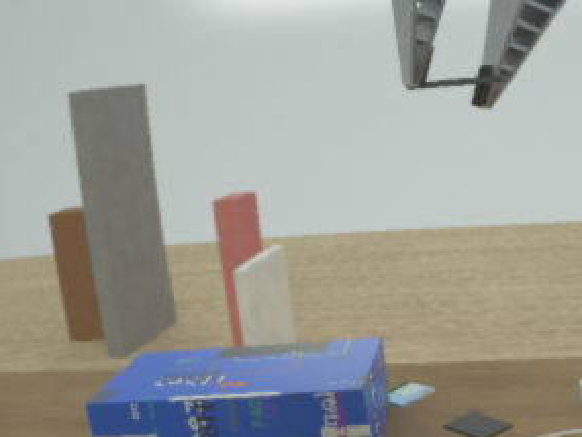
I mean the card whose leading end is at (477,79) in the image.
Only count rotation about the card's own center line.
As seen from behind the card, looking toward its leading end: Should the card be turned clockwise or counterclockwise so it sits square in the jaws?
Counterclockwise
